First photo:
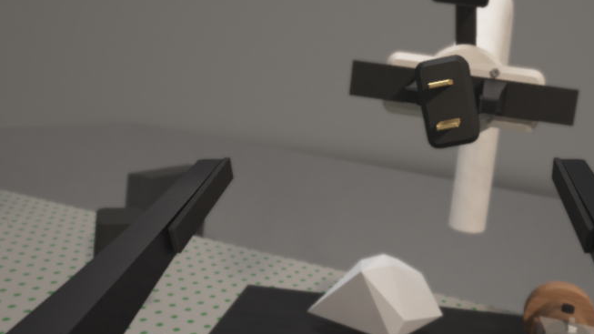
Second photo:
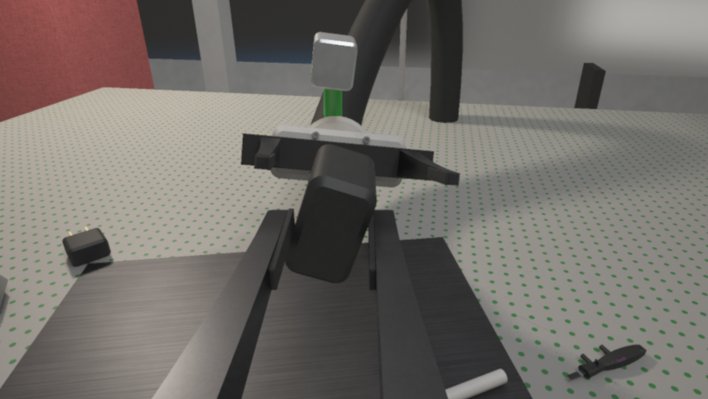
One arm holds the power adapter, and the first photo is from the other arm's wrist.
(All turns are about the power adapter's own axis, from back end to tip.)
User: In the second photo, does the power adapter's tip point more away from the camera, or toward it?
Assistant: Away
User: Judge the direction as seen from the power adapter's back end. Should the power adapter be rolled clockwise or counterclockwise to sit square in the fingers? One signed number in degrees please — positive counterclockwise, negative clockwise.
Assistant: 19
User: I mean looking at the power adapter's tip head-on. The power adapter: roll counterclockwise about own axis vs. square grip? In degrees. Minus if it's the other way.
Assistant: 19
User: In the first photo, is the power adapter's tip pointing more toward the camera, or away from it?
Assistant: Toward
